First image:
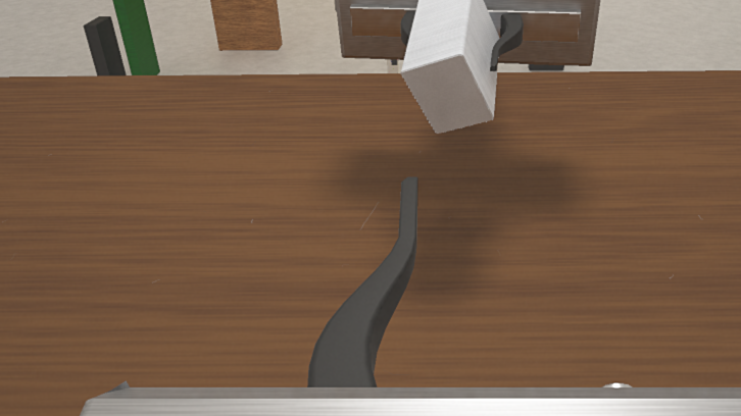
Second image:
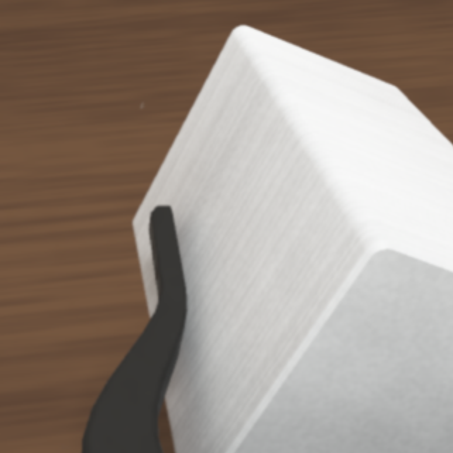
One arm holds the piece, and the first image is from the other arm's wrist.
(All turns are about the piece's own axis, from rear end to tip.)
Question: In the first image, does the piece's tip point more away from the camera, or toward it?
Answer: toward
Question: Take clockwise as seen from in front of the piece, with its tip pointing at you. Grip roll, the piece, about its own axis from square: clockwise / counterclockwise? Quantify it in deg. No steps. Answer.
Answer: counterclockwise, 21.8°
